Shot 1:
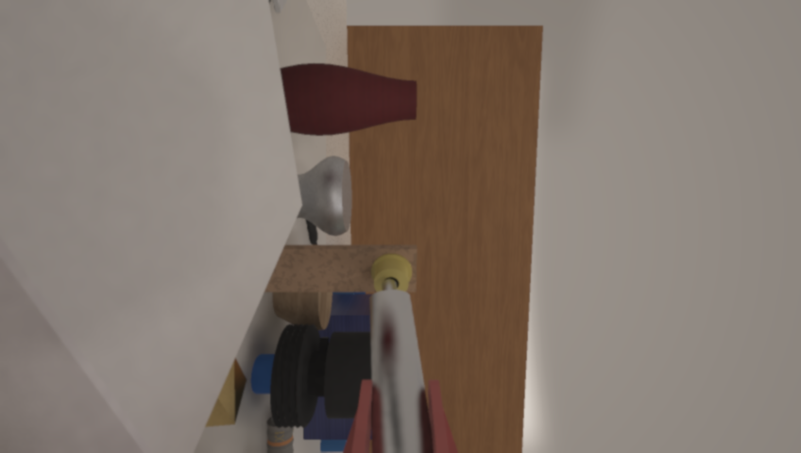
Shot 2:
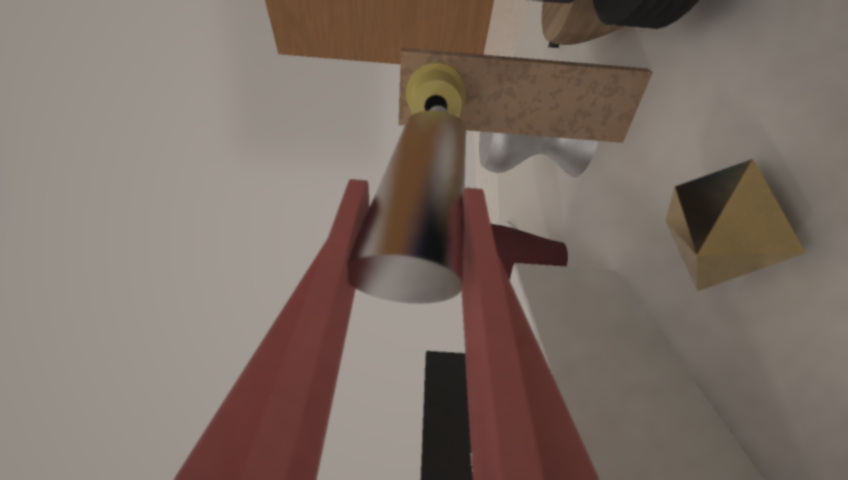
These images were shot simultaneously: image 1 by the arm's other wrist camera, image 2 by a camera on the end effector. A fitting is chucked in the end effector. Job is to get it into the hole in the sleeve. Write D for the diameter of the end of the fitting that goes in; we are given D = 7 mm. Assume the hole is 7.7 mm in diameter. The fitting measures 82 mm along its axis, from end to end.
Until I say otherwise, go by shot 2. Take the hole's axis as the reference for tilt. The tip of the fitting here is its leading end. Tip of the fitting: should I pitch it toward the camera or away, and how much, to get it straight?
Toward, 6°

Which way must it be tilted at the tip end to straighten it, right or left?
left

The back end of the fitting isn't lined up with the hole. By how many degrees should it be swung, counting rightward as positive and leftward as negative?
+4°

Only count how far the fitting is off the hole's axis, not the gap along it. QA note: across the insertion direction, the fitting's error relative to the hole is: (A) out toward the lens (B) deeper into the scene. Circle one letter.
B

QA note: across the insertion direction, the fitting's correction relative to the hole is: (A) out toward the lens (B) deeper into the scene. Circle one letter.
A

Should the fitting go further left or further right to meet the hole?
left
